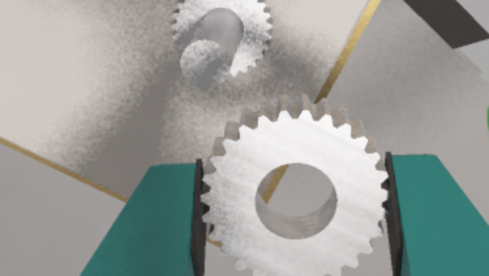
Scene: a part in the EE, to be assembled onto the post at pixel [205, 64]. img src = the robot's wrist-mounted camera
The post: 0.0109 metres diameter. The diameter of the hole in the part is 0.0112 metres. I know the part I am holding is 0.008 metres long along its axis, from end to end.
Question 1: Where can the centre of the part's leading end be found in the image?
(295, 180)
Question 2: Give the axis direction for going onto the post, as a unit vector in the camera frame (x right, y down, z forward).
[-0.02, -0.31, 0.95]
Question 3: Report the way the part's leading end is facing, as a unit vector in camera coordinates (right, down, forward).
[-0.06, -0.31, 0.95]
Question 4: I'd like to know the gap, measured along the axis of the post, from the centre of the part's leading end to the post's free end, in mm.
79.0 mm
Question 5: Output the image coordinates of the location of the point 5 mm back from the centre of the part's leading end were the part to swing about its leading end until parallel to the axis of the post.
(294, 192)
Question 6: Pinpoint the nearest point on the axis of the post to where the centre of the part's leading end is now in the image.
(144, 193)
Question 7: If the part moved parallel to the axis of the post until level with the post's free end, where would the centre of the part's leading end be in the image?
(303, 55)
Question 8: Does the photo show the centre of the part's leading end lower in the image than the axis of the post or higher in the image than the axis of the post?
higher
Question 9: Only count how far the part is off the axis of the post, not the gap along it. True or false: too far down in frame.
False
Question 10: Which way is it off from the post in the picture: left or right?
Right
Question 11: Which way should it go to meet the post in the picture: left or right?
Left
